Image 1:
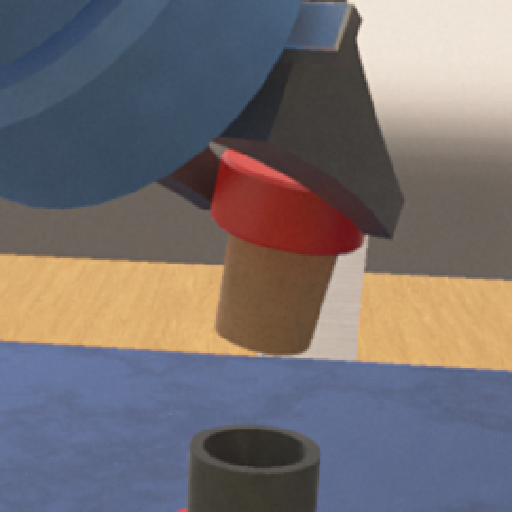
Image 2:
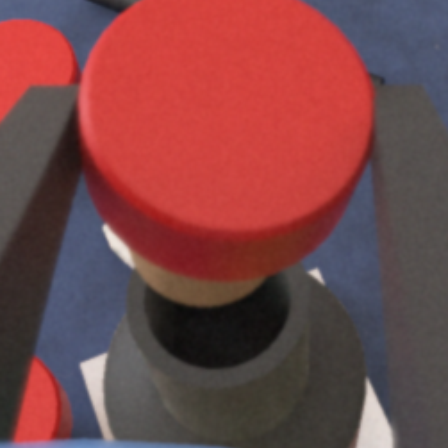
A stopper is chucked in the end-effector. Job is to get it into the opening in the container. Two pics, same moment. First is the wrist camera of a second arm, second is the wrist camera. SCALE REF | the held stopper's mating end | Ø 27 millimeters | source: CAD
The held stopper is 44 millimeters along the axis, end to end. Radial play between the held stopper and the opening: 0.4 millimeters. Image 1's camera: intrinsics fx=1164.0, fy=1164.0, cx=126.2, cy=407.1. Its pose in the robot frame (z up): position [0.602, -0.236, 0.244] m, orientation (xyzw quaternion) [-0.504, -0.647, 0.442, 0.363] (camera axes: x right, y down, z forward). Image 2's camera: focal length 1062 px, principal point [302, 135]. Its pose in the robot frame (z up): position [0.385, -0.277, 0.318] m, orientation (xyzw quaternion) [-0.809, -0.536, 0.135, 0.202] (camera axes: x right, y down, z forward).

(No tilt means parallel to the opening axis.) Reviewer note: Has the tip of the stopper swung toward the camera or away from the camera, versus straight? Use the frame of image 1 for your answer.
The tip has swung 4.7° away from the camera.
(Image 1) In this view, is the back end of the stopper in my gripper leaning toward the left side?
No
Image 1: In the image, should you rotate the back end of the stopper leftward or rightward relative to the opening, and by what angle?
Leftward, 8.3°
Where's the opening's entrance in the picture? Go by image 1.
[255, 447]
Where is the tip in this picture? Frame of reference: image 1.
[262, 335]
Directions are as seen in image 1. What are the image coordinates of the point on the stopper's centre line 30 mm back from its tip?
[288, 222]
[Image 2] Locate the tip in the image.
[203, 232]
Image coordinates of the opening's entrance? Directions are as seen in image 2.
[217, 296]
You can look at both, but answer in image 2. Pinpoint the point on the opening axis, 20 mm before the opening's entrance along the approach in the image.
[209, 257]
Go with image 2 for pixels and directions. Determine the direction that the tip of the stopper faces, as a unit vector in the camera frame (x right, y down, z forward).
[-0.16, 0.46, 0.87]
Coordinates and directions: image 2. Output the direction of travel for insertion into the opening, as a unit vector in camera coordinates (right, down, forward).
[0.00, 0.47, 0.88]
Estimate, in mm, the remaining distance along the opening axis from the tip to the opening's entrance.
31.0 mm
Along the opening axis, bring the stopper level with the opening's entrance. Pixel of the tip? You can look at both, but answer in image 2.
[217, 297]
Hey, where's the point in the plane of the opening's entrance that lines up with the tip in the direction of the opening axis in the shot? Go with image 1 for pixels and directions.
[254, 447]
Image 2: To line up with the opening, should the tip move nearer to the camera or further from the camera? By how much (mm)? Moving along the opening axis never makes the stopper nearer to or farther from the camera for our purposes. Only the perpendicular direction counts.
Further, 0.1 mm
